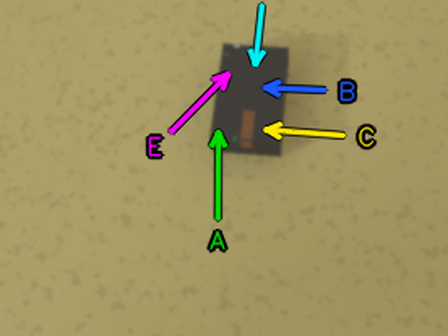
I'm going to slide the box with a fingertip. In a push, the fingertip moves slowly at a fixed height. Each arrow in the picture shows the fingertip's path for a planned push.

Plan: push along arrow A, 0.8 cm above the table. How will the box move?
It slides, and turns clockwise by about 5° (seen from above).
